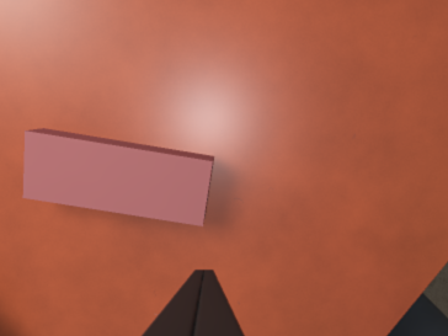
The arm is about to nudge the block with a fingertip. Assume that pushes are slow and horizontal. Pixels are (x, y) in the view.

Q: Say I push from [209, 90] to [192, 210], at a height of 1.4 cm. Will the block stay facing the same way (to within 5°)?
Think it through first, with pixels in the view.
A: In the view, it goes mostly down.
The center of mass is at [121, 176].
The push's line passes right of the center of mass.
Pushing down, right of the center of mass, turns it clockwise.
Answer: No.
